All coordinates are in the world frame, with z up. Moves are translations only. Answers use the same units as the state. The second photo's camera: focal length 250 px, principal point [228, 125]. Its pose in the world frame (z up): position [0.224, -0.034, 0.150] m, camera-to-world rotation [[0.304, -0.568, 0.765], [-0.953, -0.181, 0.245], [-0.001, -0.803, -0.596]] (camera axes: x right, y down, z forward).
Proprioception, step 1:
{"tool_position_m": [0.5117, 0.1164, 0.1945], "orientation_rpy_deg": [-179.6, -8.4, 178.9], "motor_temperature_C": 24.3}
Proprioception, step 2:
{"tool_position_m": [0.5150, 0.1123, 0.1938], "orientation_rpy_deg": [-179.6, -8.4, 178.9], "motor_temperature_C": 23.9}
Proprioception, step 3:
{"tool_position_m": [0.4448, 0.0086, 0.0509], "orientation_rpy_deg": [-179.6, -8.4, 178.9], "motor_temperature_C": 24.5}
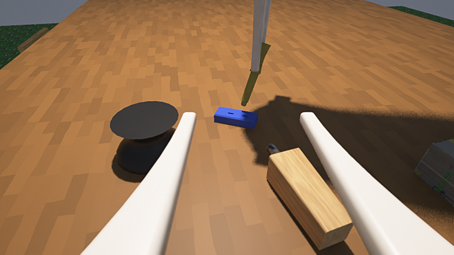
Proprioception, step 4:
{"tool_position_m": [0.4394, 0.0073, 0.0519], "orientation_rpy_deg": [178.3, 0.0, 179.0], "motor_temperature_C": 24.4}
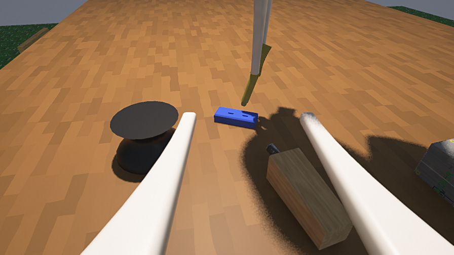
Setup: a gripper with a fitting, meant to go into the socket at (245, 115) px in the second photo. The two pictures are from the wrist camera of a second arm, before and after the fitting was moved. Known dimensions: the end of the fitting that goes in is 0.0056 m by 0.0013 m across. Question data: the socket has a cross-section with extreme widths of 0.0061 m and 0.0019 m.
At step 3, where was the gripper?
[0.4448, 0.0086, 0.0509]
